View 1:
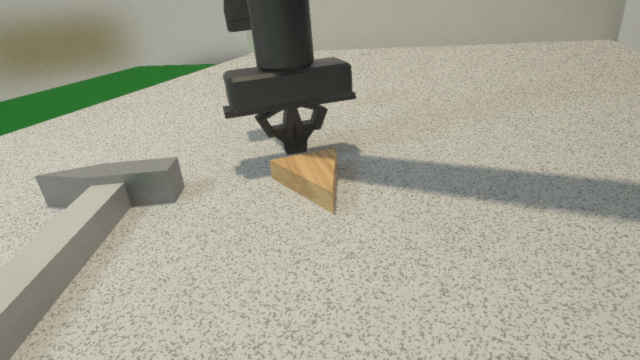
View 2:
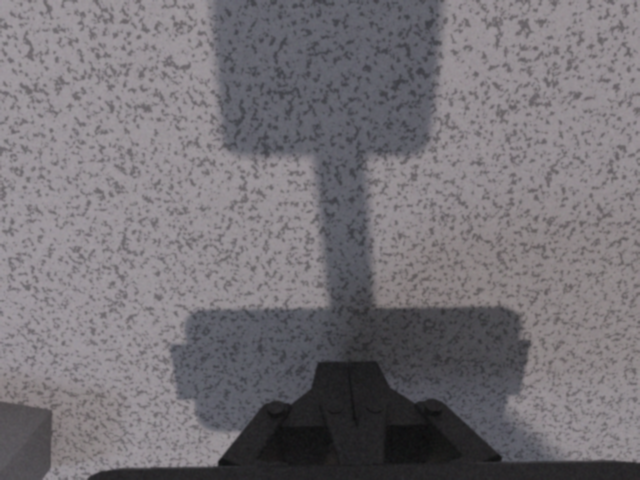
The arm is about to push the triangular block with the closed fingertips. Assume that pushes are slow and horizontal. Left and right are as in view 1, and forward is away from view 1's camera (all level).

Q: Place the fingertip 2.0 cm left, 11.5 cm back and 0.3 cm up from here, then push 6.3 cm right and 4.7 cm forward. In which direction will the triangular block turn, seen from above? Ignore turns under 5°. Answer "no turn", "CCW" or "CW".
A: CCW
